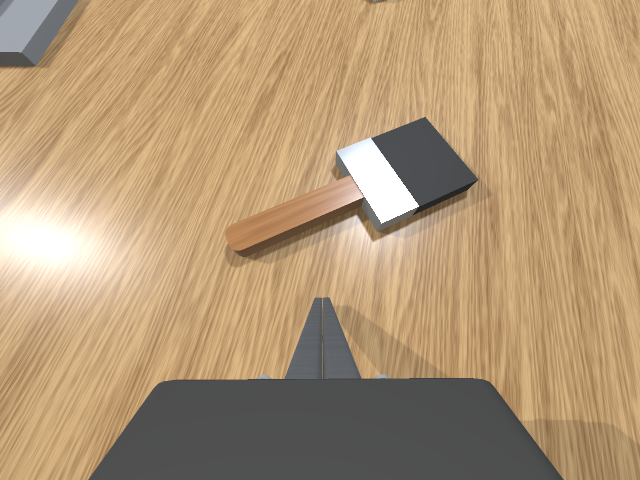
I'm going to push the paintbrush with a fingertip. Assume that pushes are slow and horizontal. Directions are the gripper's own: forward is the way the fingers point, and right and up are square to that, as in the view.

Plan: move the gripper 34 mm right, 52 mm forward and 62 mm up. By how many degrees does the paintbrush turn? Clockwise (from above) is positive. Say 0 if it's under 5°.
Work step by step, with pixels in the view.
The push goes from [322, 300] to [372, 175].
In the view, it goes mostly up.
The center of mass is at [369, 185].
The push's line passes through the center of mass.
Pushing up, through the center of mass, slides it with almost no turn.
Answer: 0

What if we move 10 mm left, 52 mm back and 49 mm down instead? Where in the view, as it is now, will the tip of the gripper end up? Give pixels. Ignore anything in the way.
[298, 475]

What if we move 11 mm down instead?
[322, 317]
